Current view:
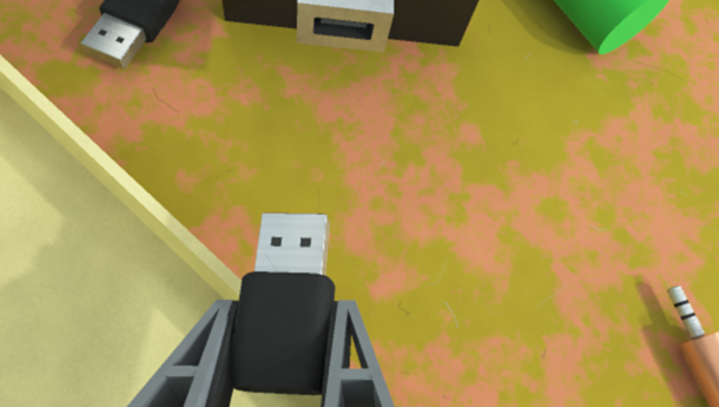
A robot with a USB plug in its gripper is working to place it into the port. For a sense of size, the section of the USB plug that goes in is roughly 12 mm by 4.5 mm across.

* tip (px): [296, 217]
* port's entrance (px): [343, 28]
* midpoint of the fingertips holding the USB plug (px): [288, 313]
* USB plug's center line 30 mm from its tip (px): [277, 385]
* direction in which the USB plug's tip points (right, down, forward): [0.06, -0.92, 0.40]
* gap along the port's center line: 42.6 mm
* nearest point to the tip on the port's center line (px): [334, 215]
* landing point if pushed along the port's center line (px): [310, 33]

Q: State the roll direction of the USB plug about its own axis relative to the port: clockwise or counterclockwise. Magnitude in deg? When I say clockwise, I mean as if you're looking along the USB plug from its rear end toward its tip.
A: counterclockwise, 12 degrees

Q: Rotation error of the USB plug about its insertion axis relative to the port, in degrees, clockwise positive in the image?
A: -12

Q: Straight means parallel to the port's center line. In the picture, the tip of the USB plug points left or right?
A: right

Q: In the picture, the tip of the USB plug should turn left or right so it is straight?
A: left

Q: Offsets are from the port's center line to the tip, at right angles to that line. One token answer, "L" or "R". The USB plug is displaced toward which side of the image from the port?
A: L

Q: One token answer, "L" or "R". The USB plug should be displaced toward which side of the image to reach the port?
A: R

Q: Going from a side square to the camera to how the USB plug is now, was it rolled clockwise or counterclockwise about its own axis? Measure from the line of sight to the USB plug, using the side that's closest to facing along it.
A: counterclockwise

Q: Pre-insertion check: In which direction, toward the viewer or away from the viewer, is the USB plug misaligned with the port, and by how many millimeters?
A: Away from the viewer, 2.3 mm

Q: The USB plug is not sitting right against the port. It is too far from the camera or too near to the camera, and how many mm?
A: Too far from the camera, by 2.3 mm.

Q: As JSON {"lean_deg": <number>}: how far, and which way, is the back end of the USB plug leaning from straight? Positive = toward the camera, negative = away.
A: {"lean_deg": 2}

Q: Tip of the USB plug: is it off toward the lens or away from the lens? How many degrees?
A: Away from the lens, 2°
